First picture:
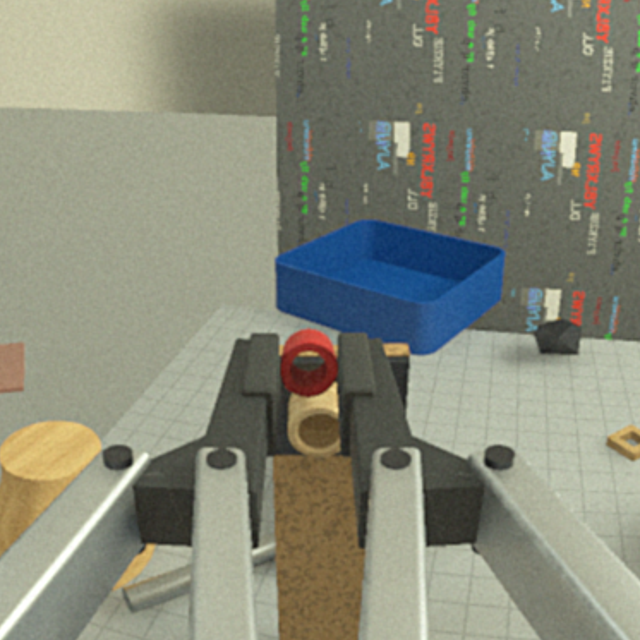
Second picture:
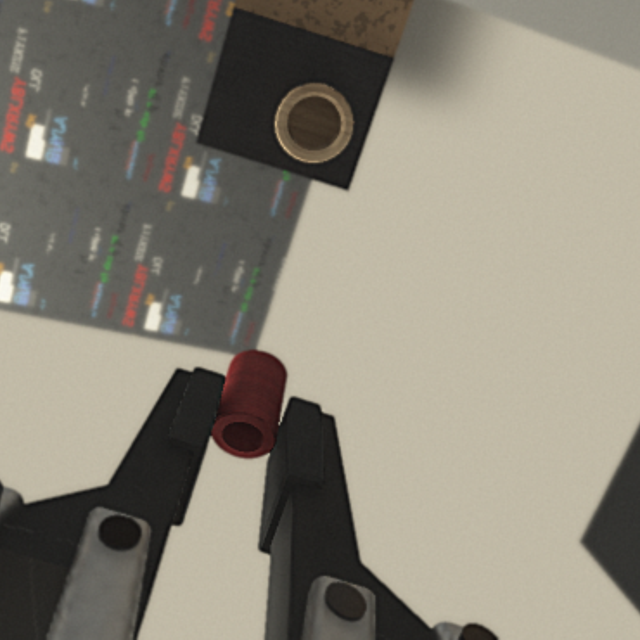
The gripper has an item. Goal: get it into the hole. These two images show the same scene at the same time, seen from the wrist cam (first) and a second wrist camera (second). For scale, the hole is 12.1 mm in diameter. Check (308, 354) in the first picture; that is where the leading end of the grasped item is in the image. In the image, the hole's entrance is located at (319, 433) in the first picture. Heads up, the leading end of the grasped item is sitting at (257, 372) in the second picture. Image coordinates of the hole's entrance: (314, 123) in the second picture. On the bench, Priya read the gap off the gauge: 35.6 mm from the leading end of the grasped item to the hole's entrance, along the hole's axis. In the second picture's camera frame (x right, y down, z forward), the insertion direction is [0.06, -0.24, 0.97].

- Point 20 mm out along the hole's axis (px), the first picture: (320, 476)
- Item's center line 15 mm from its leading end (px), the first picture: (308, 369)
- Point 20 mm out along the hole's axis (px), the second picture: (315, 132)
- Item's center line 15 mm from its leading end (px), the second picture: (243, 434)
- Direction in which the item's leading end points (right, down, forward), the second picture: [0.15, -0.51, 0.85]
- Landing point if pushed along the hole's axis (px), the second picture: (268, 306)
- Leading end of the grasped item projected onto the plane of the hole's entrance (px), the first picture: (308, 288)

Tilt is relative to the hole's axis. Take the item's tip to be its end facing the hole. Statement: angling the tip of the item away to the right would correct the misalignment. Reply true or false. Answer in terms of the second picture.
false

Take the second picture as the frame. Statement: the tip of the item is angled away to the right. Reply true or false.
true

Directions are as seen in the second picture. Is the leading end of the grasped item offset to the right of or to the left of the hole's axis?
Left

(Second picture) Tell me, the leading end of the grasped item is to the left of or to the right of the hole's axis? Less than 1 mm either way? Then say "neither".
Left

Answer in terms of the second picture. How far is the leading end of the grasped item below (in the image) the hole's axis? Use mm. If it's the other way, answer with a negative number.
+43

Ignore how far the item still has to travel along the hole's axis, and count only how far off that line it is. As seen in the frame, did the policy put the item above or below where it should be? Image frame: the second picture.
Below

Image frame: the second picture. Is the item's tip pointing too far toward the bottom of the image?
No

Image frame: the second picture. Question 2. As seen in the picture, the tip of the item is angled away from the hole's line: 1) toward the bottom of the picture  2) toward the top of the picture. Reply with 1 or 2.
2
